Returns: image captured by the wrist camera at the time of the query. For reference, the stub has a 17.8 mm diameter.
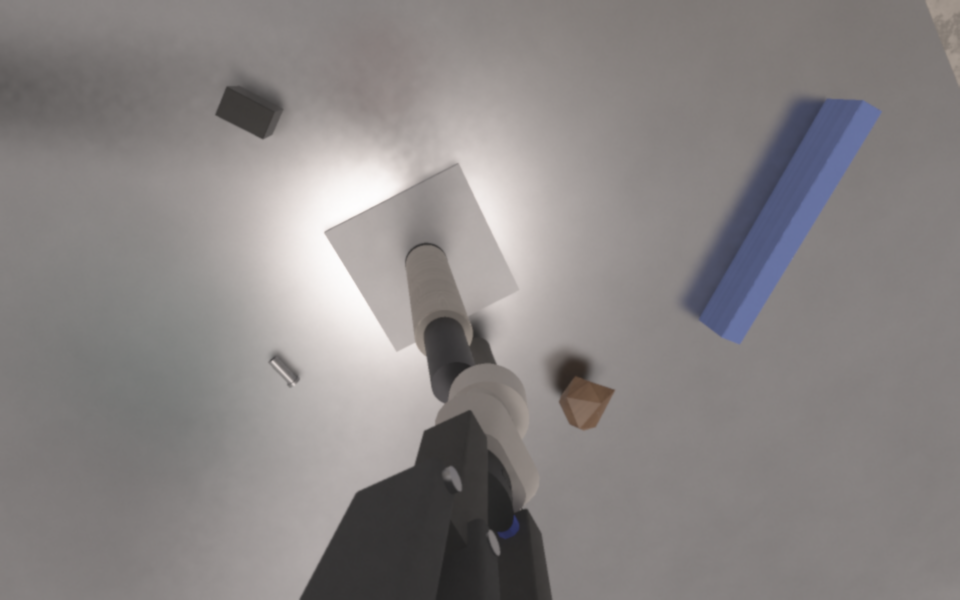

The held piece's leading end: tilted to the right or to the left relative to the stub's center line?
Right
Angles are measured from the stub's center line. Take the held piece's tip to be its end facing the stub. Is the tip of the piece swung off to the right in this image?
Yes.
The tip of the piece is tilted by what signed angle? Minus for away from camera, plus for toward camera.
-6.4°
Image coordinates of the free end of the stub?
x=455, y=384
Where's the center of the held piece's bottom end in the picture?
x=487, y=399
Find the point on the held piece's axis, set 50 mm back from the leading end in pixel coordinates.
x=488, y=486
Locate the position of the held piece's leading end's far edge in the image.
x=496, y=432
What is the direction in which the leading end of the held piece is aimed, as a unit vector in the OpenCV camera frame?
[0.01, -0.29, 0.96]
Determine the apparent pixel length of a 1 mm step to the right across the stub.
2.8
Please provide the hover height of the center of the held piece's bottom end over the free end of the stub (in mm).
12.3 mm
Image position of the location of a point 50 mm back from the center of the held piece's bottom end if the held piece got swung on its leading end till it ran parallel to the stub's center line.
x=519, y=496
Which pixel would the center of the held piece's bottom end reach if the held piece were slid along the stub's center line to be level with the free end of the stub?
x=481, y=381
